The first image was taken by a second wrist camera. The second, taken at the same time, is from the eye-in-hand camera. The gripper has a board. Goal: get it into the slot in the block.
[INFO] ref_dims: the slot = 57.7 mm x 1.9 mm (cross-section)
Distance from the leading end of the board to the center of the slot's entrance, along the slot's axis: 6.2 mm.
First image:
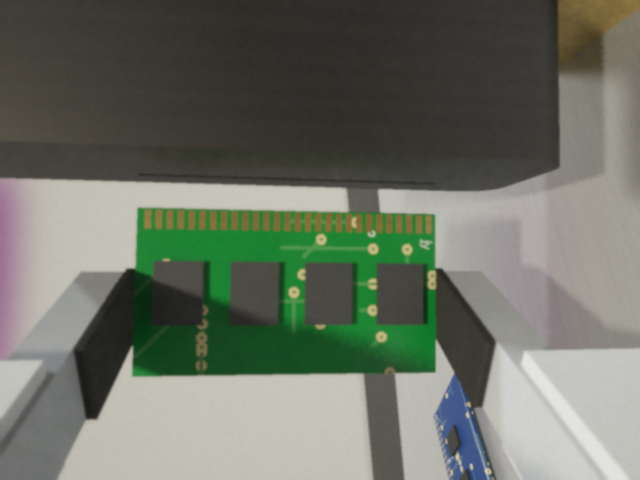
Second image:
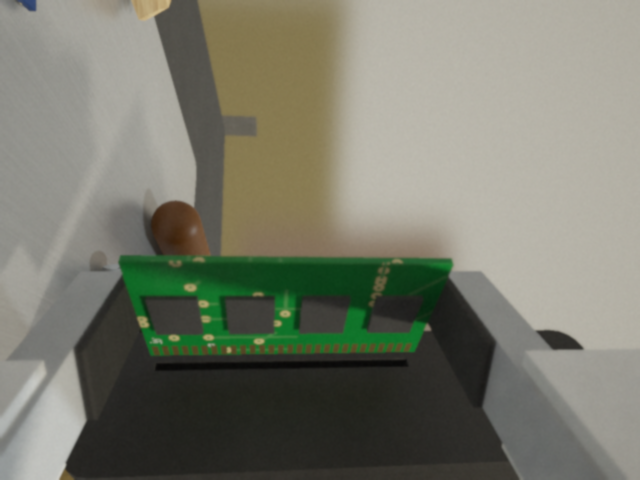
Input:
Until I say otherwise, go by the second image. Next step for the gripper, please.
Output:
It's lined up and straight, so push it straight in.
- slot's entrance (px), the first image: (292, 179)
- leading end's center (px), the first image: (290, 211)
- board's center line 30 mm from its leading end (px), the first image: (288, 367)
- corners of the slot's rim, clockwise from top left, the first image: (140, 173), (434, 183), (430, 184), (143, 175)
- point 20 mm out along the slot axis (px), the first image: (290, 282)
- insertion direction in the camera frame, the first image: [0.01, -1.00, 0.05]
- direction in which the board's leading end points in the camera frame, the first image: [0.01, -1.00, 0.06]
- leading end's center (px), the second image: (286, 350)
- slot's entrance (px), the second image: (285, 364)
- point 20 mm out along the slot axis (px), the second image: (288, 315)
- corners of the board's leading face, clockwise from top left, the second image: (156, 349), (409, 346), (410, 352), (155, 355)
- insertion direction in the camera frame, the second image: [-0.09, 0.67, 0.73]
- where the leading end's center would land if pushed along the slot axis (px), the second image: (285, 364)
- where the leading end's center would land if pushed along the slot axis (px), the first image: (291, 179)
